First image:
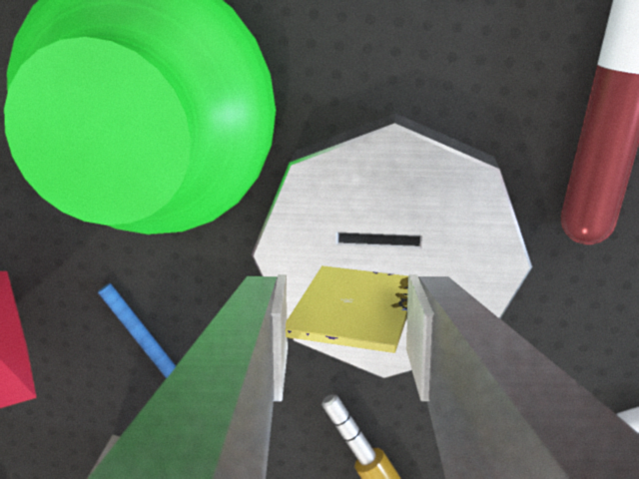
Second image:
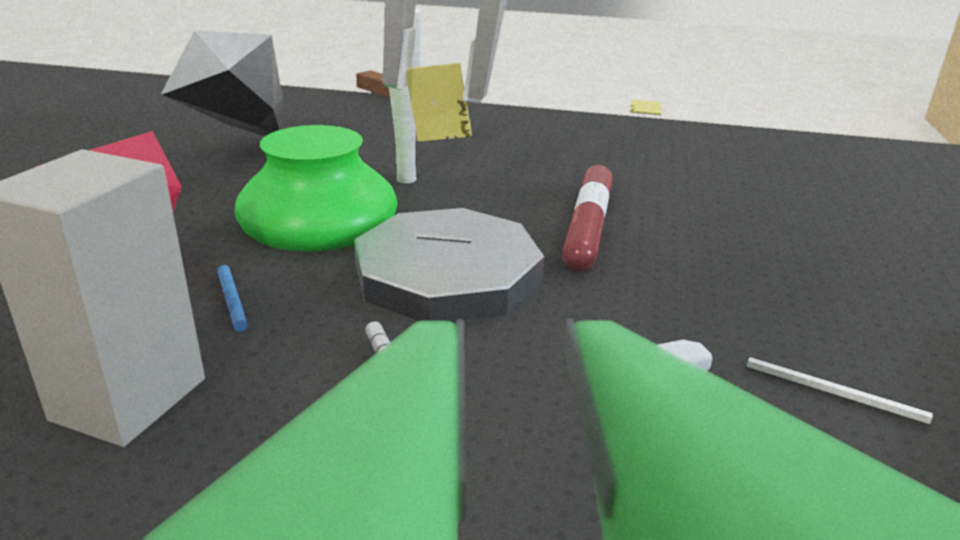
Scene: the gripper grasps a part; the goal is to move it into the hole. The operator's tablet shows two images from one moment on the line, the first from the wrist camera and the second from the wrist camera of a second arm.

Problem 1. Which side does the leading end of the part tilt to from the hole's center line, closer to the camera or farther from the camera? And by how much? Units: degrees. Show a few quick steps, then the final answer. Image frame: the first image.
Leading end at (369, 274)
30 mm back along its center line: (339, 336)
If it were straight, that would be at (363, 338)
The difference has a component of 1.4 px farther from the camera
At about 4.2 px/mm, that's 1.4 / 4.2 = 0.3 mm
Its back end leans asin(0.3 / 30) = 1° that way, so its leading end points closer to the camera
Answer: 1° closer
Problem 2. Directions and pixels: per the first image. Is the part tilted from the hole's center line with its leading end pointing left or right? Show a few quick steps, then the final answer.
Leading end at (369, 274)
30 mm back along its center line: (339, 336)
If it were straight, that would be at (363, 338)
The difference has a component of 23.8 px left
At about 4.86 px/mm, that's 23.8 / 4.86 = 4.9 mm
Its back end leans asin(4.9 / 30) = 9° that way, so its leading end points right
Answer: Right
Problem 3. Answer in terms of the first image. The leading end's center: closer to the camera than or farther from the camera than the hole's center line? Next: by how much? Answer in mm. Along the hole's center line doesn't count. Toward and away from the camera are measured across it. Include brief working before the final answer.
The first image: leading end at (369, 274), hole at (378, 240)
The second image: leading end at (444, 138), hole at (443, 239)
Let g be the gap along the axis, d the offset away from the first image's camera, and s the offset to the right in the first image
s ≈ -1.7 mm
In the first image it looks 8.5 mm out along the axis: 0.39 g + 0.92 d + 0.01 s = 8.5
In the second image it looks 44.5 mm out along the axis: 0.89 g - 0.44 d - 0.1 s = 44.5
Solving: g = 45.0 mm, d = -9.8 mm
Answer: 9.8 mm closer
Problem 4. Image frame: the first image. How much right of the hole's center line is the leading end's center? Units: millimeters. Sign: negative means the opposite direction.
-1.7
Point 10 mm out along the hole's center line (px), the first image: (377, 253)
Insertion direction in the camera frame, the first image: [0.11, -0.39, 0.91]
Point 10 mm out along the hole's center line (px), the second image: (443, 219)
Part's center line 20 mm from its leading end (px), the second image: (437, 93)
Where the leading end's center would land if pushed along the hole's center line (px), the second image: (444, 229)
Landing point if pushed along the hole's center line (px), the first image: (375, 210)
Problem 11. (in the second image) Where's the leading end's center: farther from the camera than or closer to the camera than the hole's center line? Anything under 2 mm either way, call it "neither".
Farther
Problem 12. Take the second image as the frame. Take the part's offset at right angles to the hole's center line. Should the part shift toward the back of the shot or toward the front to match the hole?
Toward the front
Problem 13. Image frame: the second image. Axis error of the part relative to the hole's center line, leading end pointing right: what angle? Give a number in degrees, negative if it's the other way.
9
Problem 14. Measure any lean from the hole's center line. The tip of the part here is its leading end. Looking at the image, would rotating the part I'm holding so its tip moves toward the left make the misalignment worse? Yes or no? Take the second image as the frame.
No
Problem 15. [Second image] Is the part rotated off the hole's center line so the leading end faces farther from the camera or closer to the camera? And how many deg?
2° closer
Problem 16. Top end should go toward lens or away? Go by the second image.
toward
